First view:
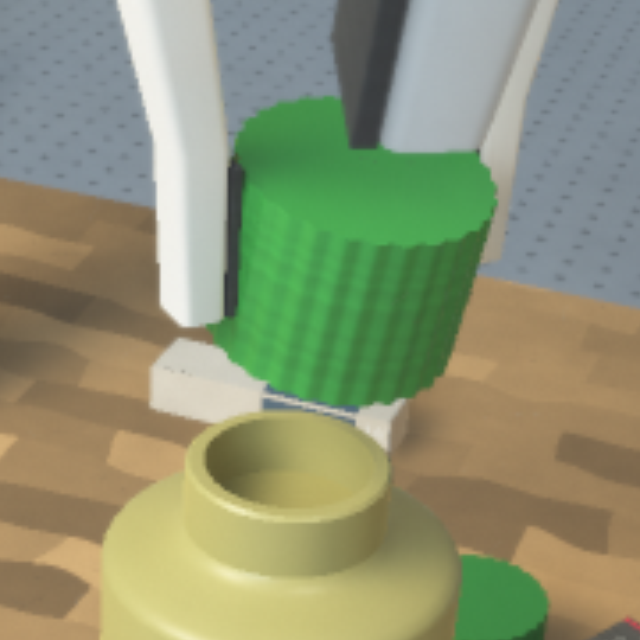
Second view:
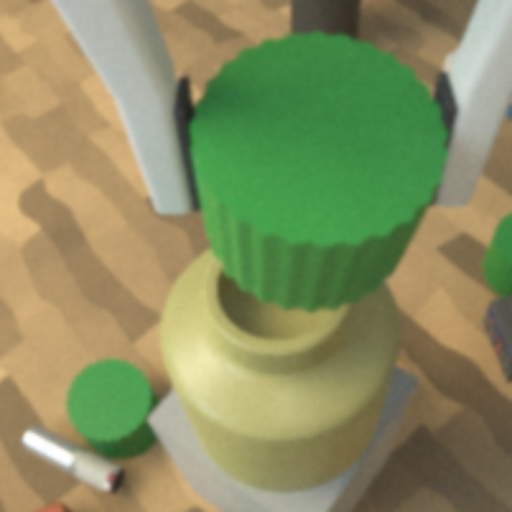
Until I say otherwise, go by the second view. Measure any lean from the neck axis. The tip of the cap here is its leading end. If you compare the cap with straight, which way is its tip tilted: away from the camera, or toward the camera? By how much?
Away from the camera, 11 degrees
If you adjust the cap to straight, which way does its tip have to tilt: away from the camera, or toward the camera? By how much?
Toward the camera, 11 degrees
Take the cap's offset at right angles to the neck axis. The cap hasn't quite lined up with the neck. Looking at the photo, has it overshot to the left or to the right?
It has overshot to the right.
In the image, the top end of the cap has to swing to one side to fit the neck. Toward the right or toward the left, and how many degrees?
Toward the left, 3°
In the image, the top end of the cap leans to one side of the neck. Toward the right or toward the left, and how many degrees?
Toward the right, 3°
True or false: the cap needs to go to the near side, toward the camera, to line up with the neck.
True
